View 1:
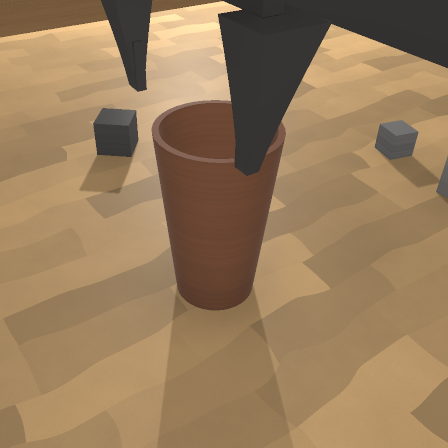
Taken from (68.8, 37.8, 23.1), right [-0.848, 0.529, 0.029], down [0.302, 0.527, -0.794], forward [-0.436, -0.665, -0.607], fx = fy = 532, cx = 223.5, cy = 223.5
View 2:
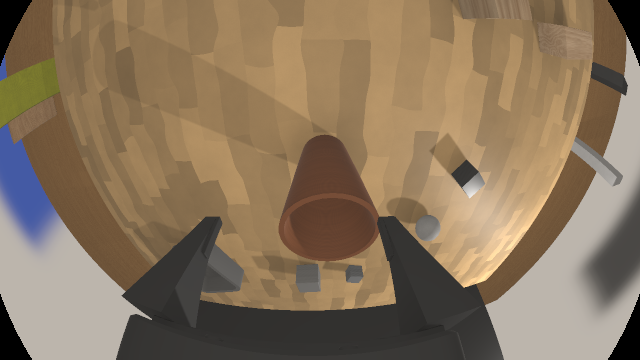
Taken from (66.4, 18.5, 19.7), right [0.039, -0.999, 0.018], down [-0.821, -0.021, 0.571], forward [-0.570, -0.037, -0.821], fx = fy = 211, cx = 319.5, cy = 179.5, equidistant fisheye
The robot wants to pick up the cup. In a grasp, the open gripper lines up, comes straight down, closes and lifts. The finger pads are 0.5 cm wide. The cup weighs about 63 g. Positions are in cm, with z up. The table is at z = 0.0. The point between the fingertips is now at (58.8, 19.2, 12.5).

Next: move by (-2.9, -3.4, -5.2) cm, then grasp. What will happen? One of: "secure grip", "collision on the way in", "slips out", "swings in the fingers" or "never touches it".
collision on the way in

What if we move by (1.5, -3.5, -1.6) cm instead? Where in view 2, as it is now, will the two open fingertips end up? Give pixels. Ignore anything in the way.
(287, 180) and (432, 179)

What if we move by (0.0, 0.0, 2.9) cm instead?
(203, 264) and (391, 267)
